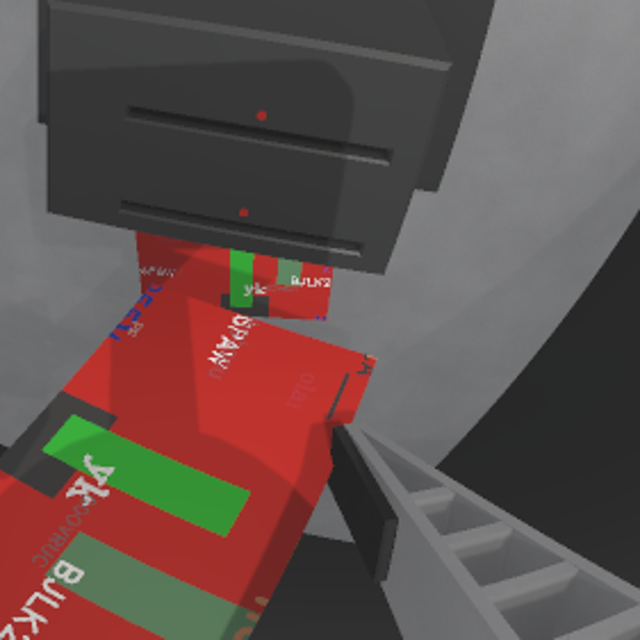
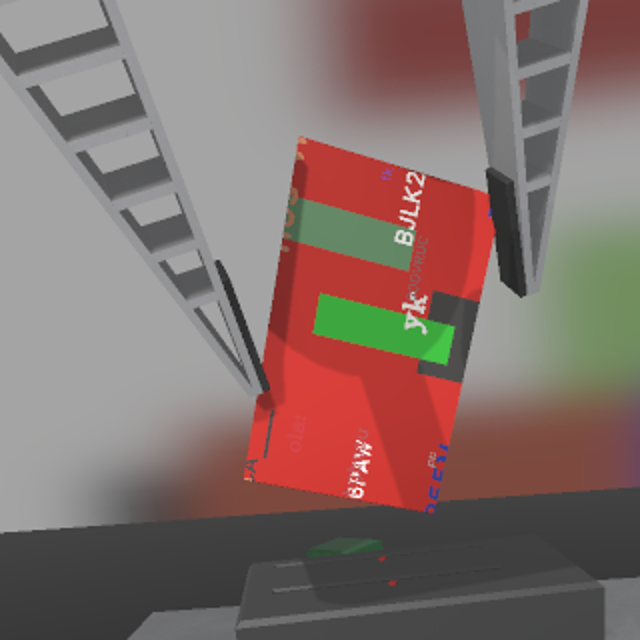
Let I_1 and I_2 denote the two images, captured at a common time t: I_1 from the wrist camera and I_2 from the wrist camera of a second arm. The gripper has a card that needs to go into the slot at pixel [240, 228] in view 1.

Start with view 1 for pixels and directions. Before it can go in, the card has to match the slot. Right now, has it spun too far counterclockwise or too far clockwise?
counterclockwise
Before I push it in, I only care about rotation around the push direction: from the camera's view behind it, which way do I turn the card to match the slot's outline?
Clockwise
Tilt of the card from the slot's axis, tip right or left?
right
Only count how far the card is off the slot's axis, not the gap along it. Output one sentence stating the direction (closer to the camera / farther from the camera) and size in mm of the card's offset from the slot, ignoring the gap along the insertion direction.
The card is 14 mm farther from the camera.
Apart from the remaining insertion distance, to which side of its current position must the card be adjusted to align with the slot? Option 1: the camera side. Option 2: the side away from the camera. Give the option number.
1
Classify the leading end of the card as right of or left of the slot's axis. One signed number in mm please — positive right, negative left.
8
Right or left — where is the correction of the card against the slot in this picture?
Left
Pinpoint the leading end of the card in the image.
(260, 321)
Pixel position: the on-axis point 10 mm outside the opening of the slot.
(235, 257)
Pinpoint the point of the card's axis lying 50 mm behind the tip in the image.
(148, 497)
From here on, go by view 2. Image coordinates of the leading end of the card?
(341, 497)
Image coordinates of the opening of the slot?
(381, 555)
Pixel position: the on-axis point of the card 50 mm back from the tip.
(376, 312)
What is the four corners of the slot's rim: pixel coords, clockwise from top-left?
(276, 565), (481, 543), (483, 546), (276, 567)
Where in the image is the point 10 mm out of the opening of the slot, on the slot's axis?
(377, 519)
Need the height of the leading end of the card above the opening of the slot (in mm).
15 mm
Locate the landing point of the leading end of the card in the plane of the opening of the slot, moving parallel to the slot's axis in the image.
(346, 548)
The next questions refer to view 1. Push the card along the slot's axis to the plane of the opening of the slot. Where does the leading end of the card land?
(266, 278)
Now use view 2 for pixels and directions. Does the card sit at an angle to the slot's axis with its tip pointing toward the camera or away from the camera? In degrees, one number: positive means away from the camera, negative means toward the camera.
-1
